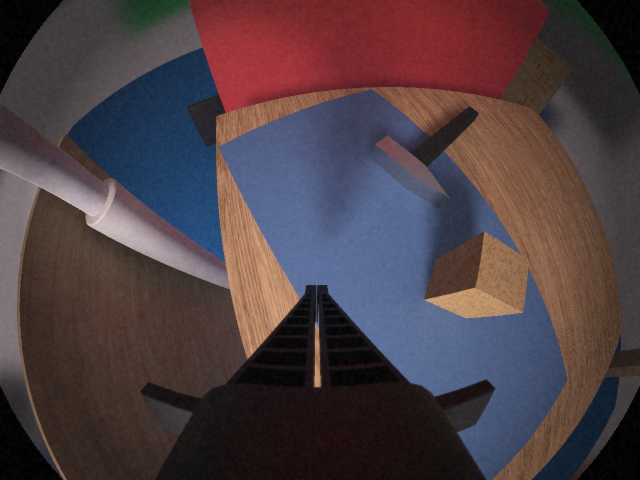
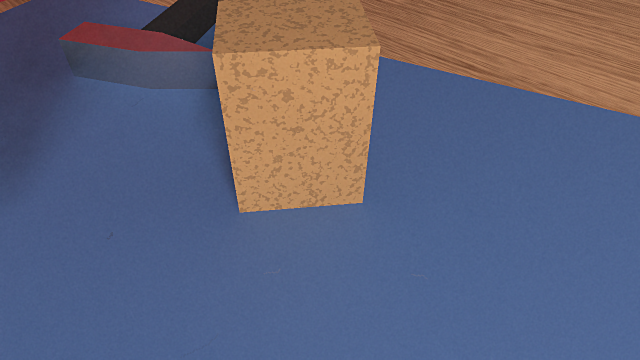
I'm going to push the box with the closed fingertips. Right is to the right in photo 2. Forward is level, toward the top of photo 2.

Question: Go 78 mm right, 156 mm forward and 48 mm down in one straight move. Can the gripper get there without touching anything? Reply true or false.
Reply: false
